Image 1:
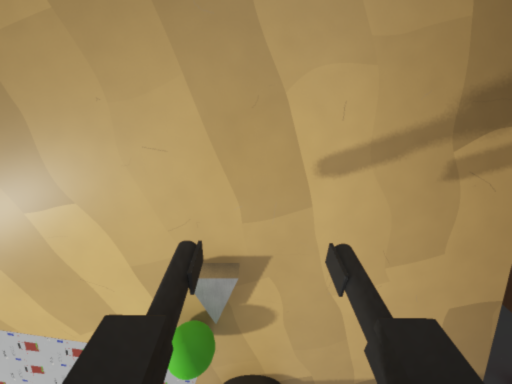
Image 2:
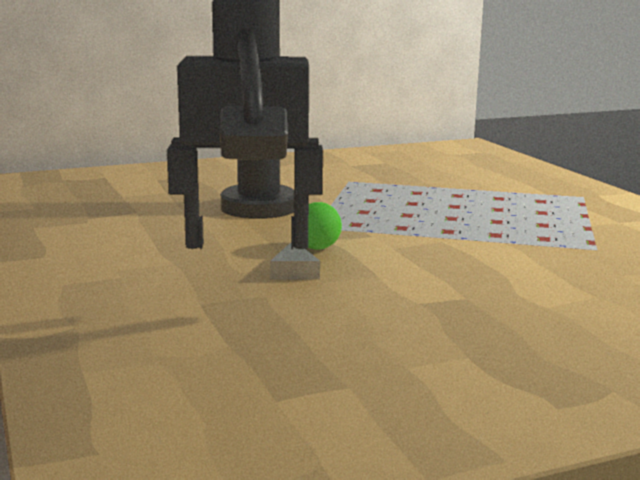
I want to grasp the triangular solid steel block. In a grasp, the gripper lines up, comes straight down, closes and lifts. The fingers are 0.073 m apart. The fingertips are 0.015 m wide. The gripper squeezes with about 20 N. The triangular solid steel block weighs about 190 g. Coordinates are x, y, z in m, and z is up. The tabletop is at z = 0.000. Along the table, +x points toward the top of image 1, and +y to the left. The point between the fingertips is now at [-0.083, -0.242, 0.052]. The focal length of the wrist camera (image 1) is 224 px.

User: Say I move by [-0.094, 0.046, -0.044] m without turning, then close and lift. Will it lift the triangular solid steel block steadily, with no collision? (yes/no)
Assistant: yes
